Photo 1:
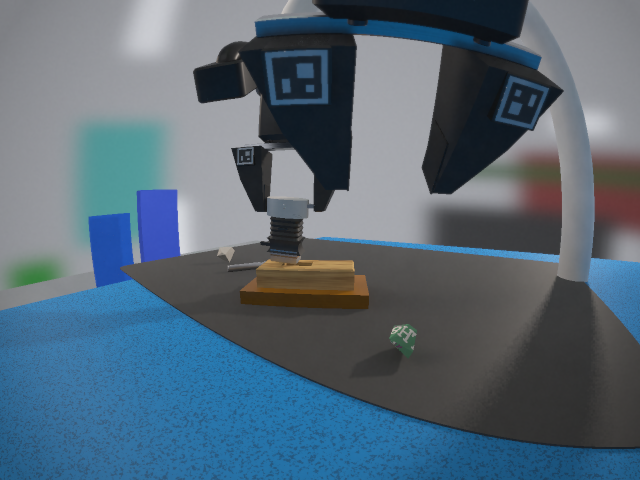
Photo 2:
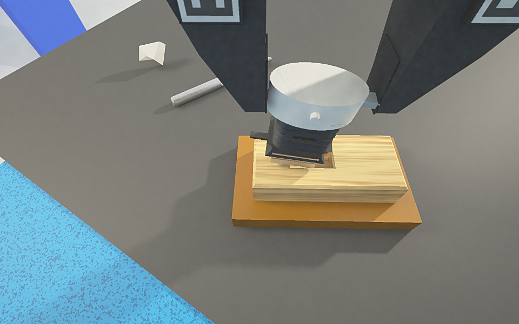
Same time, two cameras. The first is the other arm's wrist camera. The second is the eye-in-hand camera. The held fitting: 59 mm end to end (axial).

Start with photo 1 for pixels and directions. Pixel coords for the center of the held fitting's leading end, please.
(286, 260)
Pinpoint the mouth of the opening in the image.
(297, 263)
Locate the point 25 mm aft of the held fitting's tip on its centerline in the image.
(286, 234)
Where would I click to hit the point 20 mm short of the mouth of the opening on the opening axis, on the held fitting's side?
(297, 242)
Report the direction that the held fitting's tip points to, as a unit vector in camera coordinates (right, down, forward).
[-0.06, 0.96, 0.28]
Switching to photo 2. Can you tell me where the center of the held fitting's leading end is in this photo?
(292, 154)
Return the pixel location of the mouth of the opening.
(310, 156)
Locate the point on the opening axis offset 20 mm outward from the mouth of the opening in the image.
(316, 134)
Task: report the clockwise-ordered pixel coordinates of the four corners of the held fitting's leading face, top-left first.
(273, 140), (313, 145), (312, 168), (271, 162)
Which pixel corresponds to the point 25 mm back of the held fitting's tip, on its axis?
(301, 130)
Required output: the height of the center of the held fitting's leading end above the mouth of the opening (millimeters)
3.1
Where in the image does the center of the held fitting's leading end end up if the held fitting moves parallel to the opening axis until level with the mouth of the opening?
(292, 156)
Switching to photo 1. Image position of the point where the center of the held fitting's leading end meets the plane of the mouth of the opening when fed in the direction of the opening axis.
(286, 263)
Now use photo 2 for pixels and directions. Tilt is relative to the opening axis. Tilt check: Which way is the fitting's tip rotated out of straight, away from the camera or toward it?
The tip is rotated 6° away from the camera.
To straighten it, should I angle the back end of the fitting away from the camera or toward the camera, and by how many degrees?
Away from the camera, 6 degrees
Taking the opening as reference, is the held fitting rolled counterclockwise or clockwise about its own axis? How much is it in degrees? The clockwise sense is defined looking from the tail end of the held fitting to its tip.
6° clockwise
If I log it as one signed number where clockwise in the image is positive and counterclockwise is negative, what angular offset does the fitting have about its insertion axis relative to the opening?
6°
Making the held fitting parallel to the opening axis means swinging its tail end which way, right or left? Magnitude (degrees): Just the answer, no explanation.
6° left
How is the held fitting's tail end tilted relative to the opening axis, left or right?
right
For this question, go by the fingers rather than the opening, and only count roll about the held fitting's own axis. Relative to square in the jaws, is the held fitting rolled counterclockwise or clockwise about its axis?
clockwise
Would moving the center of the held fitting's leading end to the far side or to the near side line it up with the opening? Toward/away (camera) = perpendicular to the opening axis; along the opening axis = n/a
far side
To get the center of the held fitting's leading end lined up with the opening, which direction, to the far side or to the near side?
far side
